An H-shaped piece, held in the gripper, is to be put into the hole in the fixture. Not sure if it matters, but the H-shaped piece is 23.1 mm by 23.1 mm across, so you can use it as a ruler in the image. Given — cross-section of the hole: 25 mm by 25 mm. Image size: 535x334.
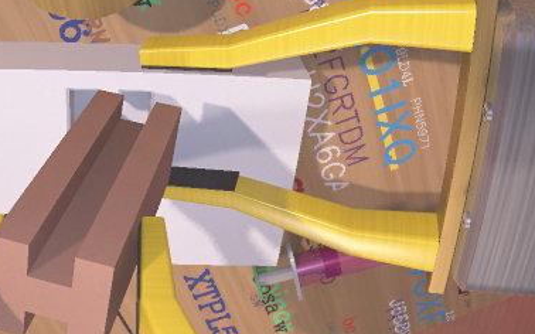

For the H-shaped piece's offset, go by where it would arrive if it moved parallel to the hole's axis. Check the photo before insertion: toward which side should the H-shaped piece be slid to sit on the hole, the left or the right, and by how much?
The left, 7 mm
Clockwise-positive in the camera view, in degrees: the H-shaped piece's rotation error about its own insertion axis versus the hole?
5°
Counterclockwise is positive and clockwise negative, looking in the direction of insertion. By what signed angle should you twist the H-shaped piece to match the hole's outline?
+5°
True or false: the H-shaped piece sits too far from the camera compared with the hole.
False
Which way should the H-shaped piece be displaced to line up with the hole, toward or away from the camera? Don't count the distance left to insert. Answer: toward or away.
away
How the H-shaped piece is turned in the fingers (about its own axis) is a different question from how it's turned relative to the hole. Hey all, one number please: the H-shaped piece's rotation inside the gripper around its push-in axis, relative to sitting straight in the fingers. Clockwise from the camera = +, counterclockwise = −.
7°
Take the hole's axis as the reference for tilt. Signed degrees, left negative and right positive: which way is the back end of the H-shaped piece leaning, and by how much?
-13°
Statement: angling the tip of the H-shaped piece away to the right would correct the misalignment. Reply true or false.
false
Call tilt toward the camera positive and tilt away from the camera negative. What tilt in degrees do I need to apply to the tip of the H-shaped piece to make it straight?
+4°
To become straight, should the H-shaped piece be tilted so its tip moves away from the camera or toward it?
It should be tilted so its tip moves toward the camera.
